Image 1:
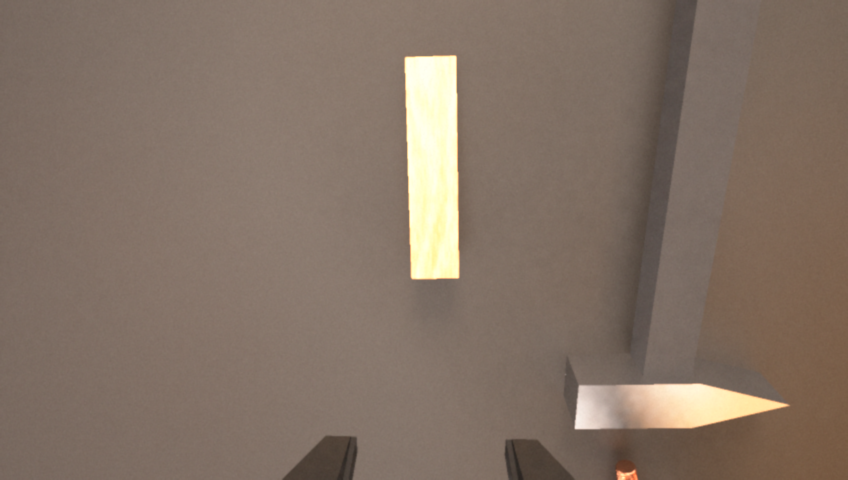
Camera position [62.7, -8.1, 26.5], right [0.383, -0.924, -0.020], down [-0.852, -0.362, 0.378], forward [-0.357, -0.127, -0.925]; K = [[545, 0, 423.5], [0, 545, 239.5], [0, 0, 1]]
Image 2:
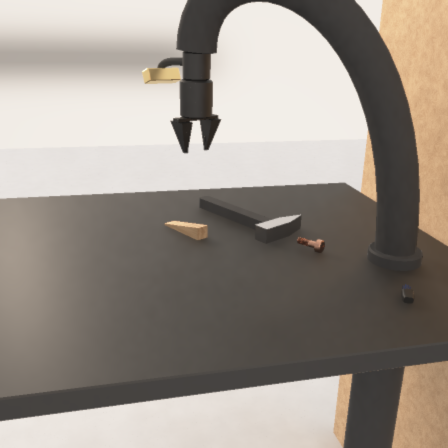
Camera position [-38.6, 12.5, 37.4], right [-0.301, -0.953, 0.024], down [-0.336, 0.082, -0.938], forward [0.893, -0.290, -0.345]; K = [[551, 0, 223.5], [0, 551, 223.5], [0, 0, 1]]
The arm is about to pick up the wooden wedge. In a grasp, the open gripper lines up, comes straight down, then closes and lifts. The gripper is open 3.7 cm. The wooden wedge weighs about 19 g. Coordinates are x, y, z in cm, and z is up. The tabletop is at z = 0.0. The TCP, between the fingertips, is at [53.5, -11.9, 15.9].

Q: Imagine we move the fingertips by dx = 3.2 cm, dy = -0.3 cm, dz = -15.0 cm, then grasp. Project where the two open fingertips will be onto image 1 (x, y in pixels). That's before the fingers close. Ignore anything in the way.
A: [426, 174] and [502, 175]

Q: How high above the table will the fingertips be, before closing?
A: 0.9 cm

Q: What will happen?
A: A finger hits the wooden wedge on the way in.

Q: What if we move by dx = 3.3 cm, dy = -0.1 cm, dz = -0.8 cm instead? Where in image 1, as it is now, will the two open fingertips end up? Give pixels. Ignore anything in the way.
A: [410, 322] and [562, 324]
